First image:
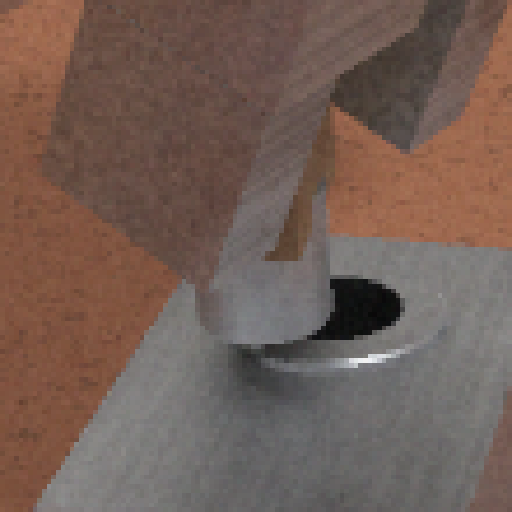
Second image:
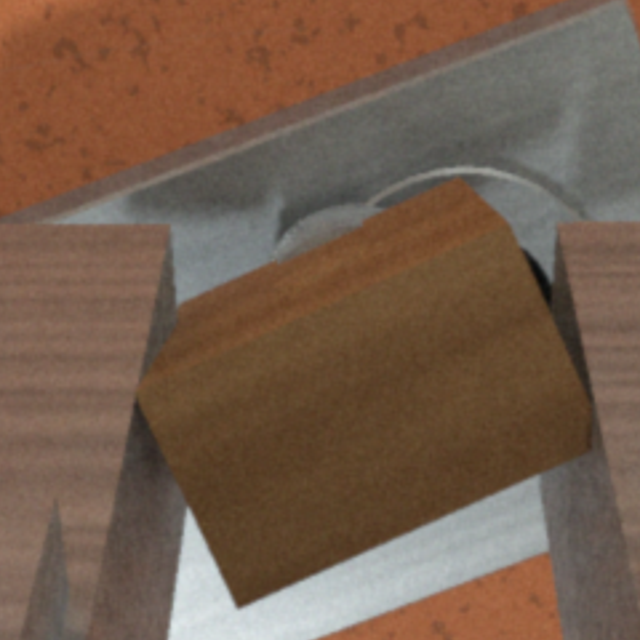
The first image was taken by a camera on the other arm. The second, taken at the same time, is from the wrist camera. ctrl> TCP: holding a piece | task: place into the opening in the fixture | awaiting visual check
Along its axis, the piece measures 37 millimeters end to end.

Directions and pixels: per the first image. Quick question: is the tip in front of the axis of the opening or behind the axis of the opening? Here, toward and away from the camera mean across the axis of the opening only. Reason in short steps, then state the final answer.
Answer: The first image: tip at (265,315), opening at (334,307)
The second image: tip at (353,294), opening at (464,322)
Let g be the gap along the axis, d the offset away from the first image's camera, and s the offset to the right in the first image
s ≈ -6.8 mm
In the first image it looks -0.6 mm out along the axis: 0.89 g + 0.46 d + 0.01 s = -0.6
In the second image it looks -6.3 mm across the axis (right is positive): 0.98 d + 0.18 s = -6.3
Solving: g = 2.1 mm, d = -5.2 mm
So: In front
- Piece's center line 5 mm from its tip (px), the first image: (261,269)
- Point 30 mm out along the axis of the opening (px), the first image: (326,22)
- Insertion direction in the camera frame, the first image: [0.01, 0.89, 0.45]
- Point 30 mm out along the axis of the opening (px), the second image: (520,438)
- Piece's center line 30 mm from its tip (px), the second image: (367,387)
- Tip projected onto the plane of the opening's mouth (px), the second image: (352,289)
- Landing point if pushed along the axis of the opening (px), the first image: (265,334)

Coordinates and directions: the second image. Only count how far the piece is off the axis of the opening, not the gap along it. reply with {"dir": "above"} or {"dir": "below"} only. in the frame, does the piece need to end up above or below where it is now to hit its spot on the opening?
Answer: {"dir": "below"}

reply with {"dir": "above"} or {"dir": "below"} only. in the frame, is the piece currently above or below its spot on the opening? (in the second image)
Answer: {"dir": "above"}
